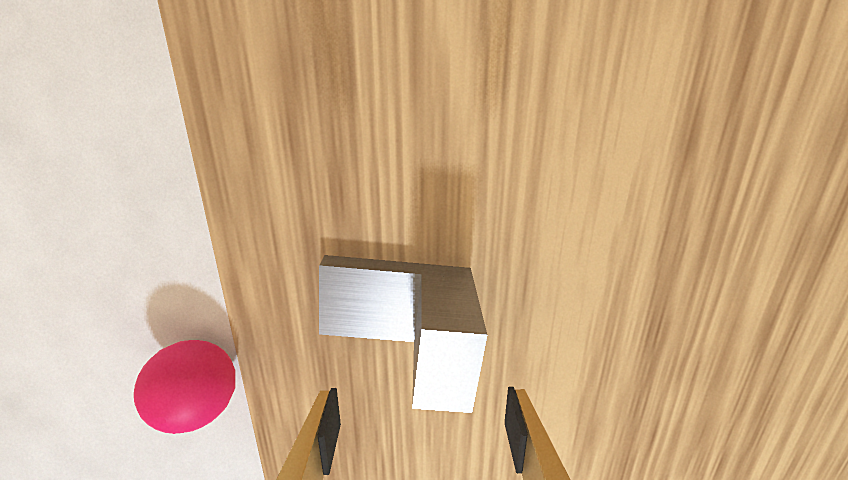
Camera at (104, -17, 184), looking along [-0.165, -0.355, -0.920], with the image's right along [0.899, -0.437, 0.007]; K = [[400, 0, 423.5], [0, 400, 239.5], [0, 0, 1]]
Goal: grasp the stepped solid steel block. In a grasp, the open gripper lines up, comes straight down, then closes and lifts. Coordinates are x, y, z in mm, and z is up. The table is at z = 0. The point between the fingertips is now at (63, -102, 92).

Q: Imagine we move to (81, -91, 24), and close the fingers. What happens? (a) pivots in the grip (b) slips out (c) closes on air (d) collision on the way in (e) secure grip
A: c
